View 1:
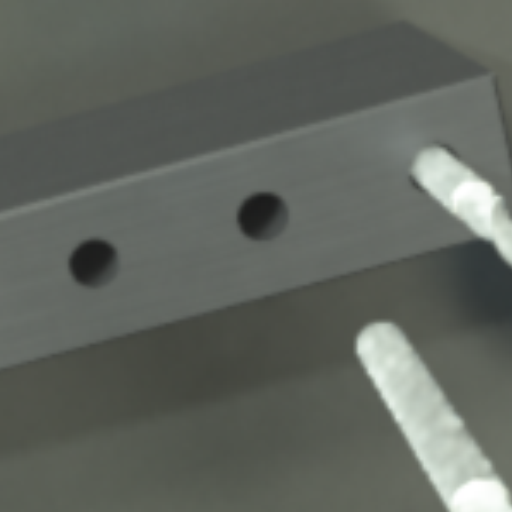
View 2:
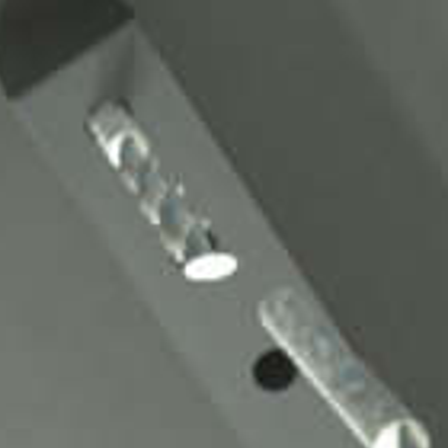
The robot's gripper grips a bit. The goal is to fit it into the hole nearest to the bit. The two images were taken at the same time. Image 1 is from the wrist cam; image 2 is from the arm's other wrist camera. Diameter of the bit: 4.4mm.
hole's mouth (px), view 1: (263, 216)
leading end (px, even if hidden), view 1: (379, 342)
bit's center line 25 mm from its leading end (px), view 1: (459, 470)
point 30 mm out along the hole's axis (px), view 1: (328, 307)
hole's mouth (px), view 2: (194, 248)
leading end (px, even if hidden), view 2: (279, 307)
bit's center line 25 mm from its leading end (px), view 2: (375, 414)
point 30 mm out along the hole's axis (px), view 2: (258, 342)
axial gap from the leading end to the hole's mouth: 32.7 mm
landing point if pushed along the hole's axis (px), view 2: (204, 210)
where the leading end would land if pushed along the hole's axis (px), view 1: (300, 238)
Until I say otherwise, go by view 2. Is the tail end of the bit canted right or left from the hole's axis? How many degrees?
right, 3°
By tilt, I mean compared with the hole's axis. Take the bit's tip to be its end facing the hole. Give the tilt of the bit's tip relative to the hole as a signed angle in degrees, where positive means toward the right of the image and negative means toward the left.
-3°
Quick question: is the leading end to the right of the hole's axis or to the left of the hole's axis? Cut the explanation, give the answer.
right
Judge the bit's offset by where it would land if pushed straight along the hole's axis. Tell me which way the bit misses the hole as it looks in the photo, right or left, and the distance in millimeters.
Right, 1.1 millimeters
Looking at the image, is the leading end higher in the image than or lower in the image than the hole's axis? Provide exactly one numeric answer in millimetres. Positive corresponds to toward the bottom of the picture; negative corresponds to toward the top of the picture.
-4.7
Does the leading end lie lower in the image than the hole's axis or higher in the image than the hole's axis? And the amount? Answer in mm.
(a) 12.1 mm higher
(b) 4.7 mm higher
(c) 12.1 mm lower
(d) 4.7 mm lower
b
